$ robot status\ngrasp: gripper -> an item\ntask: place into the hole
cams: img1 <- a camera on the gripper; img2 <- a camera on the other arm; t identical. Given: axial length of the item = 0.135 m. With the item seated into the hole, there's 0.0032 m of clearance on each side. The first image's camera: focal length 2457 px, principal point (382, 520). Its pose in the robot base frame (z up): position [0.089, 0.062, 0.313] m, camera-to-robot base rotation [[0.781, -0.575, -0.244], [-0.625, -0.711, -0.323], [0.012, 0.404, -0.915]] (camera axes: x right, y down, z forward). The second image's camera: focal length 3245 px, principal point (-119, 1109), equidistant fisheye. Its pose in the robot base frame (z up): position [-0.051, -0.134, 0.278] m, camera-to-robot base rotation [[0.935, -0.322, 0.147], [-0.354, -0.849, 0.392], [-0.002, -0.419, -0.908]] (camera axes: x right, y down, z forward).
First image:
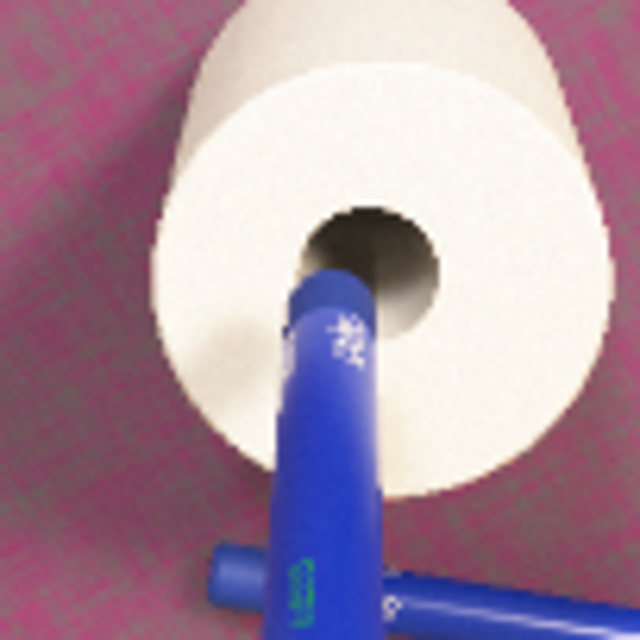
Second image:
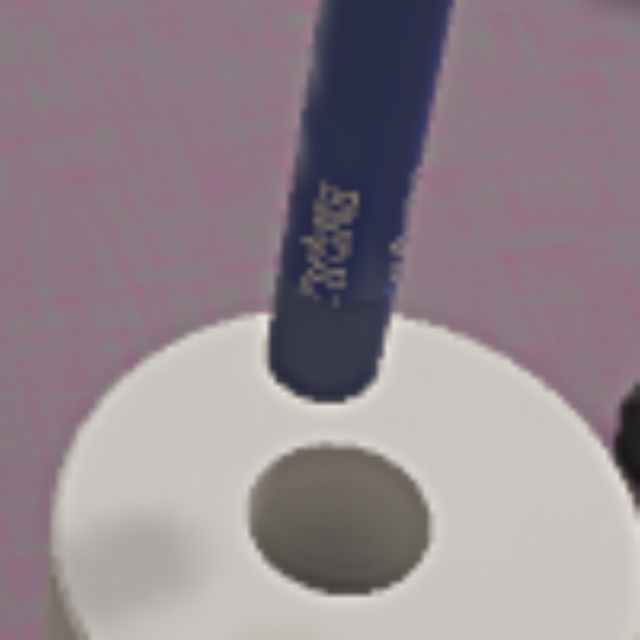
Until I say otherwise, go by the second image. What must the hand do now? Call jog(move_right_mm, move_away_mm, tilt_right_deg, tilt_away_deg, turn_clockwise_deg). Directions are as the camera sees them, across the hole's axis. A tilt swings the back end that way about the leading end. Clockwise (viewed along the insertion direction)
jog(3.8, -2.2, 0, 0, 0)
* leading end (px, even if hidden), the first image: (330, 309)
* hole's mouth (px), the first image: (368, 276)
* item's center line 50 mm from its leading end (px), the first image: (326, 506)
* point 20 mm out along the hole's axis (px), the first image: (369, 338)
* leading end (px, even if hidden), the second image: (321, 365)
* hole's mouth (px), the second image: (339, 518)
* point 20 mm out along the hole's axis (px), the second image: (369, 370)
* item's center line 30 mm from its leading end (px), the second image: (367, 110)
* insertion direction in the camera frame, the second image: [0.00, 0.42, 0.91]
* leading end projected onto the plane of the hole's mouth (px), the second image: (299, 488)
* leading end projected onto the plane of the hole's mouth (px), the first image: (331, 259)
